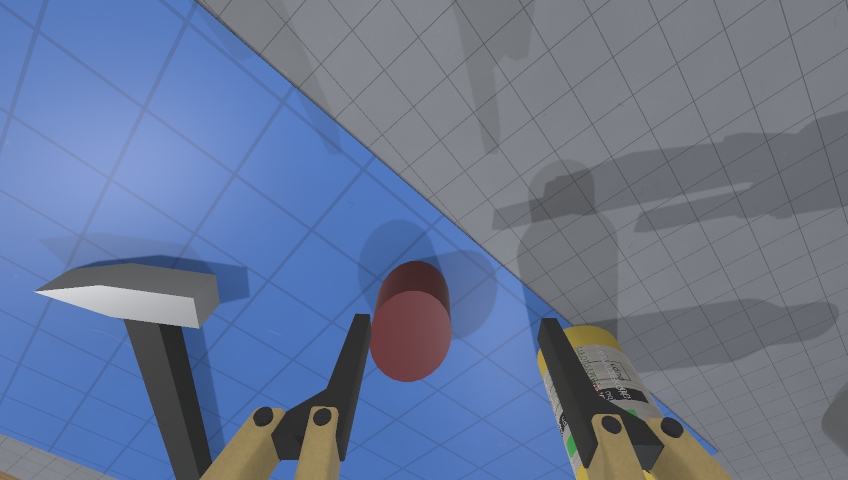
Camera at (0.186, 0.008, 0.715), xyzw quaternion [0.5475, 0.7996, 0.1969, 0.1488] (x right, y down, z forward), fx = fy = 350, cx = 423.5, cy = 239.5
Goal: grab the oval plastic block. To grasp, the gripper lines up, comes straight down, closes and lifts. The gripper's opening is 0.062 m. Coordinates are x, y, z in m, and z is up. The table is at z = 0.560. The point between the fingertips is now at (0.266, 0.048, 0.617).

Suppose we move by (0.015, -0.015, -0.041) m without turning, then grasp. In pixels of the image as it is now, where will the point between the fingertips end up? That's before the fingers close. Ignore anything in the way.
(409, 280)

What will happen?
It slips out as the fingers close.
